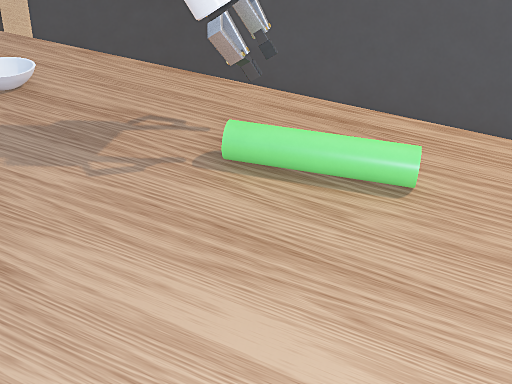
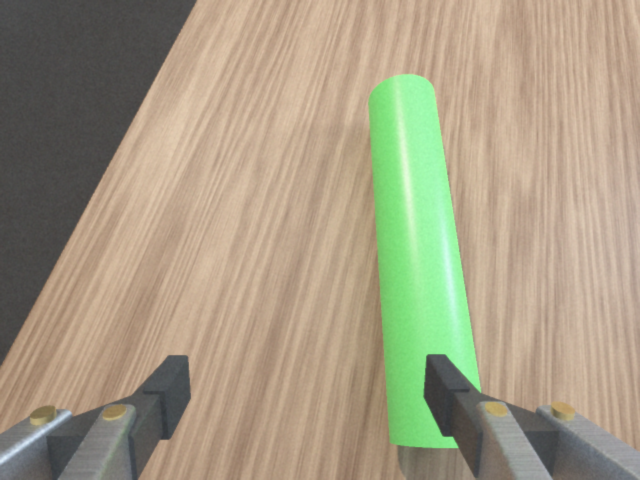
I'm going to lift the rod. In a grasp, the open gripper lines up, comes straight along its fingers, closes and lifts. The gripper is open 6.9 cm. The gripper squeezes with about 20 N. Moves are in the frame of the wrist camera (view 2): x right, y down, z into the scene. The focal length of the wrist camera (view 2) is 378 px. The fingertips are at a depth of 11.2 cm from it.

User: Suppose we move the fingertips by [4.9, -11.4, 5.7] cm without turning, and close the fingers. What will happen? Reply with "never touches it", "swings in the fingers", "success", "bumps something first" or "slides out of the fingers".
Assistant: never touches it

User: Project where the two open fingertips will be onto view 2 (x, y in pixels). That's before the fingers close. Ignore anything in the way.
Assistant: [345, 73] and [498, 76]

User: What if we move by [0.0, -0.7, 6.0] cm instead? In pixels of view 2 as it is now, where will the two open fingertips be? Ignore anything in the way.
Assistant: [235, 314] and [387, 314]

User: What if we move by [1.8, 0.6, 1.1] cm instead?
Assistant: [256, 382] and [468, 381]

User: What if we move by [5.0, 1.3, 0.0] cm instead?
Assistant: [360, 420] and [591, 418]

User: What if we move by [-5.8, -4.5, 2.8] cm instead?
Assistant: [59, 225] and [248, 226]
